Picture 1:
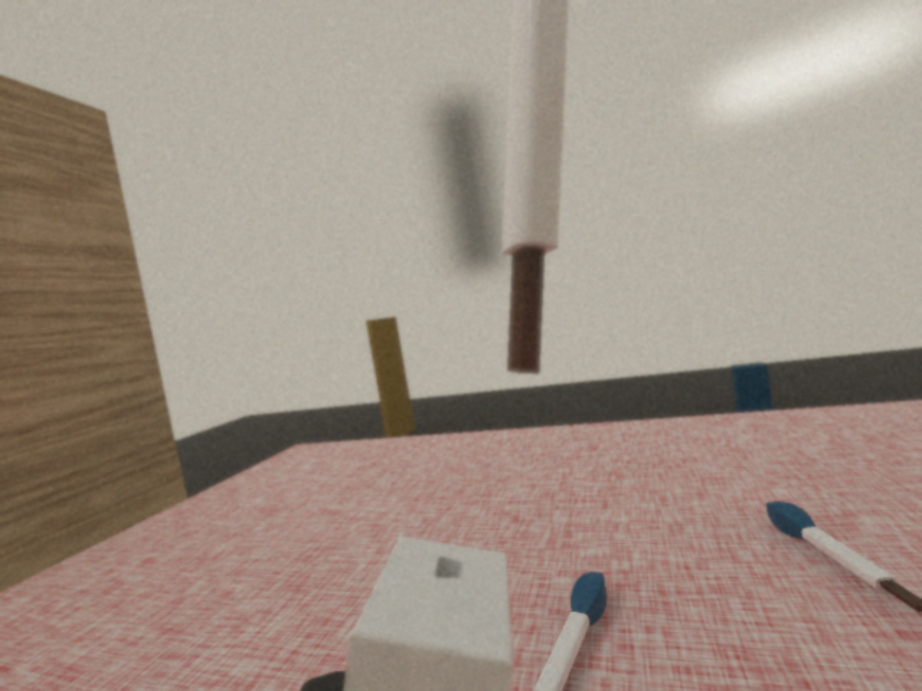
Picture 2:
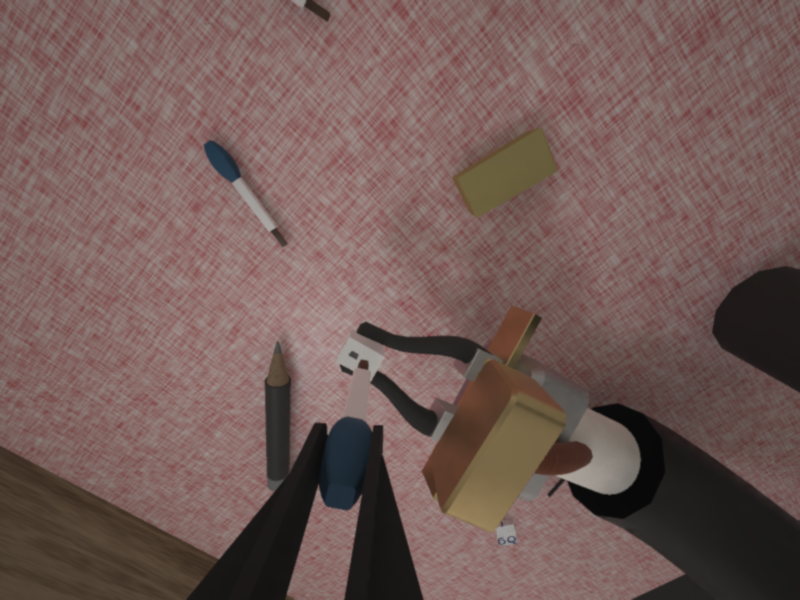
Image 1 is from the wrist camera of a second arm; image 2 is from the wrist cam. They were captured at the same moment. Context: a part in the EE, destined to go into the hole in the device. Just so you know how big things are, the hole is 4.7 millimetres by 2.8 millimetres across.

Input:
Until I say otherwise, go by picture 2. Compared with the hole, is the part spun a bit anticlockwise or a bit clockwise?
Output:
anticlockwise
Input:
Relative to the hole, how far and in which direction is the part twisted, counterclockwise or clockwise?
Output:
It's twisted 17° counterclockwise.
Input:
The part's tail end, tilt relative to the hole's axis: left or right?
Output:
Left
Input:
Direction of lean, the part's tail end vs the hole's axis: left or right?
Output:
Left
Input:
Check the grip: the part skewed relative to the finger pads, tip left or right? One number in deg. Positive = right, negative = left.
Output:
-4
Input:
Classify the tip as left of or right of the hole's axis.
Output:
Right
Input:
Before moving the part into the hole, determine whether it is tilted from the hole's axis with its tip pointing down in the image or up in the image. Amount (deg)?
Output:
Up, 4°
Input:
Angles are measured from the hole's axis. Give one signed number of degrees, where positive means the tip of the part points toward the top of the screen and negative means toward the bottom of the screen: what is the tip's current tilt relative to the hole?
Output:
4
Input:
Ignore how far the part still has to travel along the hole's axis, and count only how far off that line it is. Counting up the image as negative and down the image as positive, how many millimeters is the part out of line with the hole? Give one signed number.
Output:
-3 mm
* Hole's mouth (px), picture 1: [449, 568]
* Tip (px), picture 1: [523, 372]
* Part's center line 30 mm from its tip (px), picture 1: [537, 73]
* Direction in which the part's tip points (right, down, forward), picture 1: [-0.04, 1.00, 0.00]
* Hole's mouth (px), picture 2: [353, 355]
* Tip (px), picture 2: [364, 362]
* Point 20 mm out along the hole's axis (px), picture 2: [351, 368]
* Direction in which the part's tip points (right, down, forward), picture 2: [-0.04, -0.17, 0.98]
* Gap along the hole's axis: 22 mm
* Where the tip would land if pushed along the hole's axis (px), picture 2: [364, 348]
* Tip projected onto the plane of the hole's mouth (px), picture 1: [495, 589]
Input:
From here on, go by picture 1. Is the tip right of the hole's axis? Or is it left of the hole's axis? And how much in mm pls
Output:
Right, 5 mm
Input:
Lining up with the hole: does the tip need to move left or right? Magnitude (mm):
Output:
Left, 5 mm
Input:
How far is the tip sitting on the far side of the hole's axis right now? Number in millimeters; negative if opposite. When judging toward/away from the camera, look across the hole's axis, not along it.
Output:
-3
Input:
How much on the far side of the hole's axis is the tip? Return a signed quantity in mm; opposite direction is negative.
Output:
-3
